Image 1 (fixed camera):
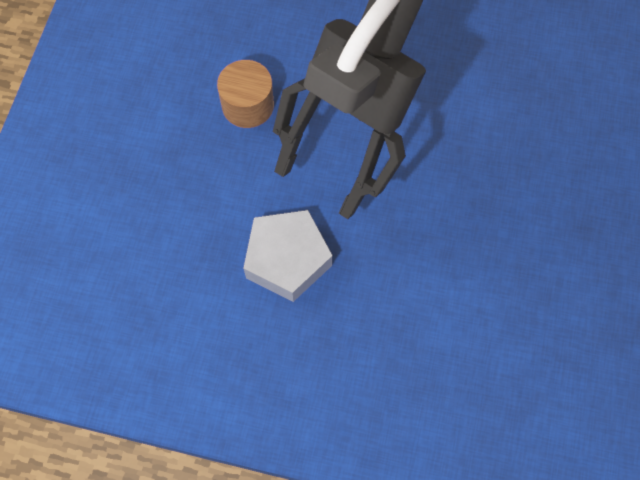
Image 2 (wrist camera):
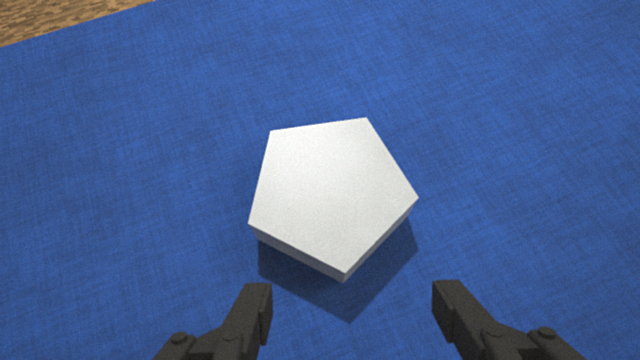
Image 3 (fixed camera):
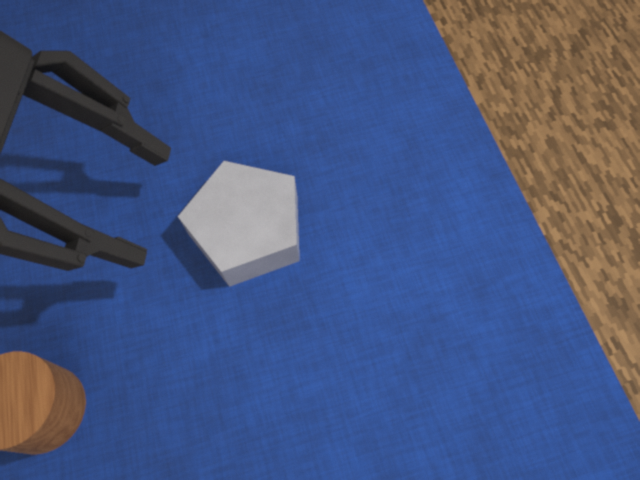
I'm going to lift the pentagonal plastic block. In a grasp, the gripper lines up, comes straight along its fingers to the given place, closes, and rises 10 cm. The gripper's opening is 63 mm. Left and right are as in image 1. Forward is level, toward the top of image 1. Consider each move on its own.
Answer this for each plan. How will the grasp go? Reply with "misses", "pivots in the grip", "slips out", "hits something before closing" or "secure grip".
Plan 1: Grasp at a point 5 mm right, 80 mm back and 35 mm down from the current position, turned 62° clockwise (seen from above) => hits something before closing
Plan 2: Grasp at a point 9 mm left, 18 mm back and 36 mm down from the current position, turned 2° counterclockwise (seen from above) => slips out
